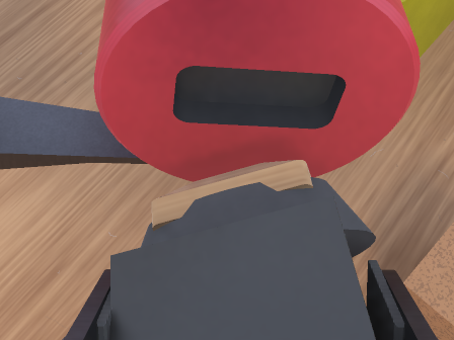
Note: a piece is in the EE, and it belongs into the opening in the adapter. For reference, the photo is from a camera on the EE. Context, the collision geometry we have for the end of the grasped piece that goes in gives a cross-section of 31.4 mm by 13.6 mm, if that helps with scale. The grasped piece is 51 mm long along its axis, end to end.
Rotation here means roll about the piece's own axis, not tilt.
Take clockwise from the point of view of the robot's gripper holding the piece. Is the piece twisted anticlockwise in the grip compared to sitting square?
Yes
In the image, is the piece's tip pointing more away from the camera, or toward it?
Away
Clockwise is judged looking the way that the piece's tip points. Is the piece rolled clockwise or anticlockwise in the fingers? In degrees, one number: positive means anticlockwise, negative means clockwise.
14.6
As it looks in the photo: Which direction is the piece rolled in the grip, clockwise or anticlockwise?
Anticlockwise
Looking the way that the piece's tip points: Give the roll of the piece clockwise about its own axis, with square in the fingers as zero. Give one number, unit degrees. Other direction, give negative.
-14.6
